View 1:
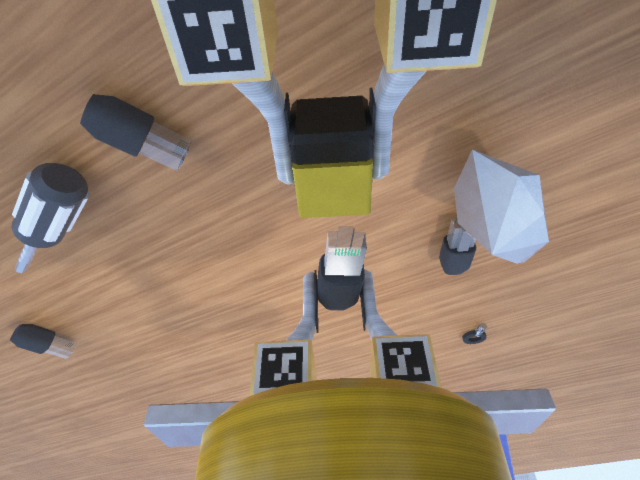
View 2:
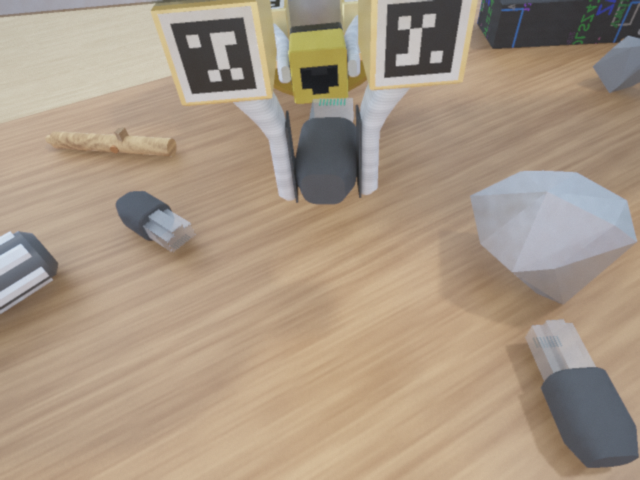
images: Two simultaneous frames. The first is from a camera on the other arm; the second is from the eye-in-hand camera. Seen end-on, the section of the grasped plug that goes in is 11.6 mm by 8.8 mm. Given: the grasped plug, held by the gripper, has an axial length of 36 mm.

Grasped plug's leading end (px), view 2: (333, 108)
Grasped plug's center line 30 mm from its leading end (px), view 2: (325, 174)

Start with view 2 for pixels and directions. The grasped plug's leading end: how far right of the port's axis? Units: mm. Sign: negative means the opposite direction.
+3.4

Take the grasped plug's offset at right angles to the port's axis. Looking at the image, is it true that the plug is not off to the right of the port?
No
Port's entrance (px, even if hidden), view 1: (333, 194)
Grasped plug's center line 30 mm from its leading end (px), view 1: (337, 291)
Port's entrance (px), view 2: (319, 77)
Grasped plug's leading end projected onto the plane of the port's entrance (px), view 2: (330, 79)
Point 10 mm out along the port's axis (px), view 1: (335, 220)
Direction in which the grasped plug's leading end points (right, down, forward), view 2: [0.09, -0.76, 0.65]

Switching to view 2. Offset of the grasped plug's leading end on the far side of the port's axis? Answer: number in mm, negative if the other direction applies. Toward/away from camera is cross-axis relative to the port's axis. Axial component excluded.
+1.1

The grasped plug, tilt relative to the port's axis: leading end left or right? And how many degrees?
Right, 7 deg

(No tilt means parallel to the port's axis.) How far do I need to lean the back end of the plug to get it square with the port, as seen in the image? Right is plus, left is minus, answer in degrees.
7°

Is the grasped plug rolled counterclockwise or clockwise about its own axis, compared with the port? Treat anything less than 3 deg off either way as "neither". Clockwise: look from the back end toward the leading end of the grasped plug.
neither
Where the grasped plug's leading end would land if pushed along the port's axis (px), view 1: (346, 191)
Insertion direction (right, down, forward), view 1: [-0.06, -0.67, -0.74]
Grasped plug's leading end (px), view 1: (347, 239)
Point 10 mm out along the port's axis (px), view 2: (320, 91)

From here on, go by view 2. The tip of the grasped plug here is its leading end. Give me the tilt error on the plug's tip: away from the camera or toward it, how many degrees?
Toward the camera, 3°

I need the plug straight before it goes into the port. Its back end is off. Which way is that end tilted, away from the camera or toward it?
Away from the camera.
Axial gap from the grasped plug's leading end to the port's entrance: 19.4 mm

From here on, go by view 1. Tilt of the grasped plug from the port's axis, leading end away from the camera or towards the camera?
Towards
